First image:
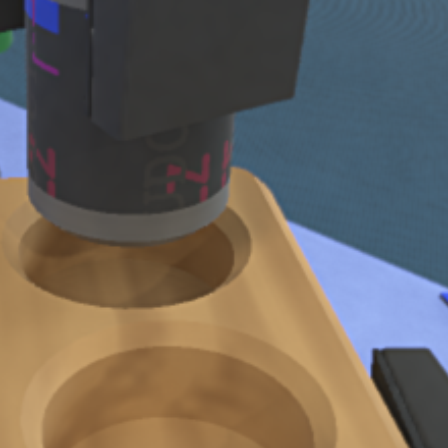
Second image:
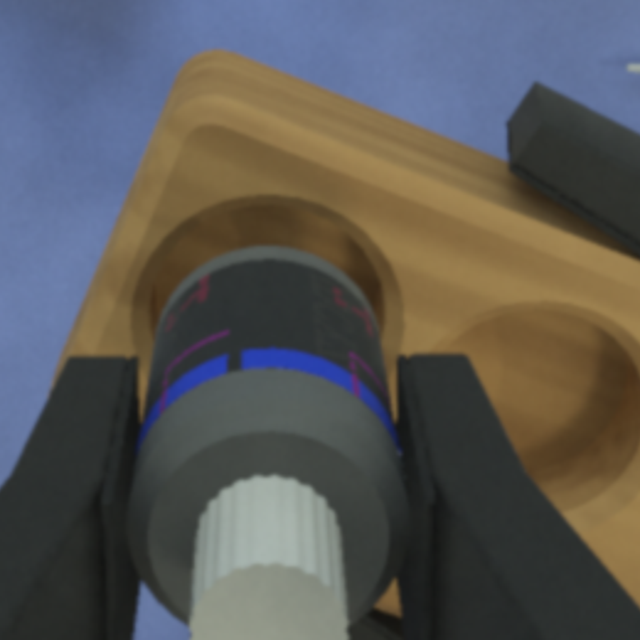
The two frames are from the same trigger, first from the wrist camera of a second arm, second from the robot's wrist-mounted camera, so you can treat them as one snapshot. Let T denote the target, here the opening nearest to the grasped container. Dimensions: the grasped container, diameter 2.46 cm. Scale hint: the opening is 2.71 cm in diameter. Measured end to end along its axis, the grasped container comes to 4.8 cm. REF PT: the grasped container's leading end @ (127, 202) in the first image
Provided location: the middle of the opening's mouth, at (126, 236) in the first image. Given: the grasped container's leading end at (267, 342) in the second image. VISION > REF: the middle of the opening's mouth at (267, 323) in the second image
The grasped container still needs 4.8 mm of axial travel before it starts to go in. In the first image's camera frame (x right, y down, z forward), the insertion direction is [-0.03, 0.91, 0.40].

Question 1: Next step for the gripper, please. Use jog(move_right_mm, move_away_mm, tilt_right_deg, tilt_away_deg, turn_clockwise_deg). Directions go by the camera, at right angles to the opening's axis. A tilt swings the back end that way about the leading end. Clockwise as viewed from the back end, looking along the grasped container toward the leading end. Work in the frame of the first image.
jog(0.0, 0.0, 0, 0, 0)
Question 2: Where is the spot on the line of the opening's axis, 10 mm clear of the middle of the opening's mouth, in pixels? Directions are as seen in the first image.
(128, 165)
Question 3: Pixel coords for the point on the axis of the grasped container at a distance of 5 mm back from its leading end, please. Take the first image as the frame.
(128, 166)
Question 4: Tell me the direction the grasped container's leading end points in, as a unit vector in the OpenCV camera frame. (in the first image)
[-0.03, 0.91, 0.40]
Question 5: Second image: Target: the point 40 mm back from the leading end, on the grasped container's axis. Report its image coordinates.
(268, 565)
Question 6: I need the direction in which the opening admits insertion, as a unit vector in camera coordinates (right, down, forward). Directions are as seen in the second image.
[-0.01, -0.24, 0.97]
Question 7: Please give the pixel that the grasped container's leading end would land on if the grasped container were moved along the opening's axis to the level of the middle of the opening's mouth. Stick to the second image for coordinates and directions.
(267, 323)
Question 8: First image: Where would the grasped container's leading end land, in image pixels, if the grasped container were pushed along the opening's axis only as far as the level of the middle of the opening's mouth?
(126, 236)
